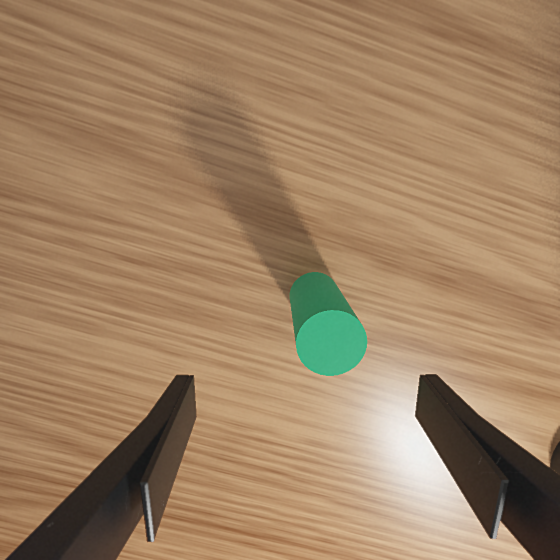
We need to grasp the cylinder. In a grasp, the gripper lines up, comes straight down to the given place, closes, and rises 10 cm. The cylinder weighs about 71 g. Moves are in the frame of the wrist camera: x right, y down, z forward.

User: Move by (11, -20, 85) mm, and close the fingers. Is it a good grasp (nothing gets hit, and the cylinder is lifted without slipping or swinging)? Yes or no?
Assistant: Yes
